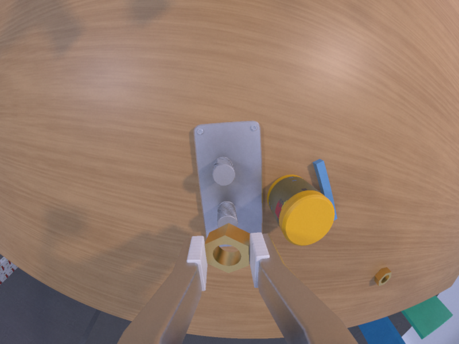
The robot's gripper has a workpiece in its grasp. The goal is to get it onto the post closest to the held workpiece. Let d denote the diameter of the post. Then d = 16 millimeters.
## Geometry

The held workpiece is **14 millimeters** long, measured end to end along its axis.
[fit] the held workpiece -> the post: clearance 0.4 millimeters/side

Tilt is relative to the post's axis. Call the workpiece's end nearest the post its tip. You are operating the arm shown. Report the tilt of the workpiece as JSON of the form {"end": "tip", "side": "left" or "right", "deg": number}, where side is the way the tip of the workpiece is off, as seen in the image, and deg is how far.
{"end": "tip", "side": "right", "deg": 11}
